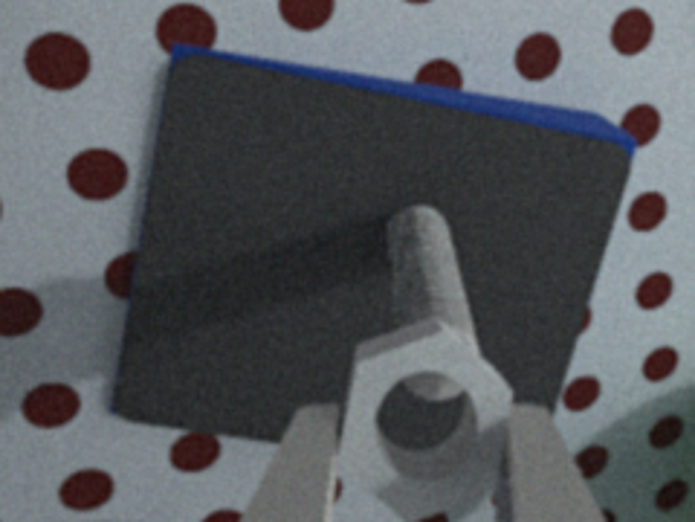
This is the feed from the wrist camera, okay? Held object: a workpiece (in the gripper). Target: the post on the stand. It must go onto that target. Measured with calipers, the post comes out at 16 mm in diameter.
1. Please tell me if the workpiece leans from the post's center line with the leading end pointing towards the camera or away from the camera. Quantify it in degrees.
21.3° away

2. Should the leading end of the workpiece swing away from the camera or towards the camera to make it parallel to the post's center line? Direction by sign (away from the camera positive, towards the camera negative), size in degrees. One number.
-21.3

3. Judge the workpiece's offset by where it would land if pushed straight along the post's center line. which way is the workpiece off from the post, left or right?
left

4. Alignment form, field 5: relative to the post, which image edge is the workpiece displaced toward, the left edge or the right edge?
Left edge

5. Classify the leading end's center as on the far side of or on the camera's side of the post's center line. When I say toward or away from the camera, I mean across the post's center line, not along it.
Far side

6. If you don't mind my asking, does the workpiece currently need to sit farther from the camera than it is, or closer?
closer

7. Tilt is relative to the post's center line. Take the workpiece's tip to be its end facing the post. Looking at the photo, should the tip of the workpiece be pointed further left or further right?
It should be pointed further right.

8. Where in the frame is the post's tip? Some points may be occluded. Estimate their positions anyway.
(439, 365)

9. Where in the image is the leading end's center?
(418, 401)

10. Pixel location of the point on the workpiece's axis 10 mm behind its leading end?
(424, 418)

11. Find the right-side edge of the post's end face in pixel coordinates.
(477, 359)

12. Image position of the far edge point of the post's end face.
(443, 398)

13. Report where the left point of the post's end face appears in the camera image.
(400, 371)

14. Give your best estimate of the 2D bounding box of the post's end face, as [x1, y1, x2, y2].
[400, 330, 477, 399]

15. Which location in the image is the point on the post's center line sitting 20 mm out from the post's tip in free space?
(451, 442)

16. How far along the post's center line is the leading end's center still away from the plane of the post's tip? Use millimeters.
7 mm

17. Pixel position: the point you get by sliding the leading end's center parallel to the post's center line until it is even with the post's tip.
(416, 377)

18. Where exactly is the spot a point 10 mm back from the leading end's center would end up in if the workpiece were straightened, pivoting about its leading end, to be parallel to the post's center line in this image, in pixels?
(423, 441)

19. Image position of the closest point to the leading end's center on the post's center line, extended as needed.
(442, 388)
